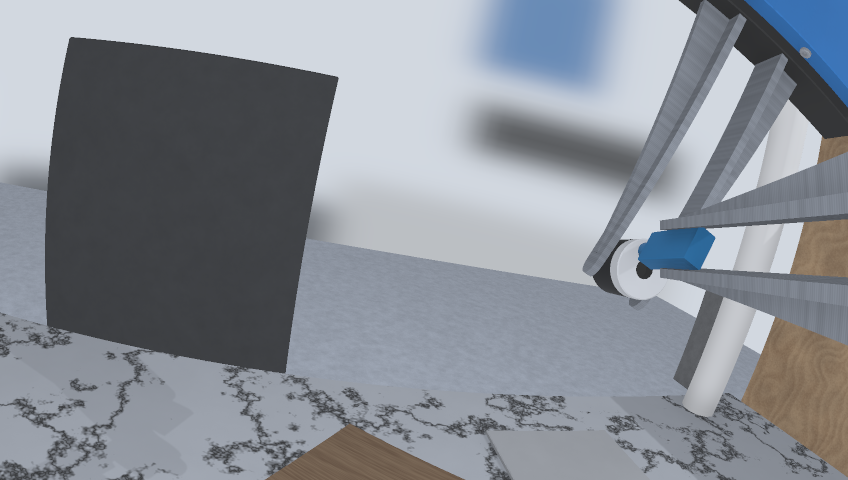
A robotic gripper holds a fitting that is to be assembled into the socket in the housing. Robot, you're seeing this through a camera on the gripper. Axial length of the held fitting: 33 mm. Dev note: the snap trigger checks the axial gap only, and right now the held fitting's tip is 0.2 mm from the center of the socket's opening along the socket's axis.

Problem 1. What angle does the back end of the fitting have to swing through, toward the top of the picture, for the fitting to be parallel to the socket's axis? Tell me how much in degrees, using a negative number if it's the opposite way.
-2.1
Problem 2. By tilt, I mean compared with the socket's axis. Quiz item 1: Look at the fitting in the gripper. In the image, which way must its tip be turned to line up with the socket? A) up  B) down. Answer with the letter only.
A
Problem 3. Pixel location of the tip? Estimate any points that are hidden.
[645, 251]
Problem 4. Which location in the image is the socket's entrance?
[644, 269]
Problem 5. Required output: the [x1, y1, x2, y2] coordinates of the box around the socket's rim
[636, 259, 652, 279]
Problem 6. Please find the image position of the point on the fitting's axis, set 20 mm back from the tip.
[676, 249]
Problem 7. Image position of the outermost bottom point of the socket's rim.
[643, 279]
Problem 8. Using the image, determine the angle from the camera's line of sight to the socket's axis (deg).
27.5
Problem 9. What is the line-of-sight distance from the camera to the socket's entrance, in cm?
15.8 cm
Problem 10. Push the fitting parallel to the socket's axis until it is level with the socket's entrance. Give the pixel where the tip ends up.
[644, 251]
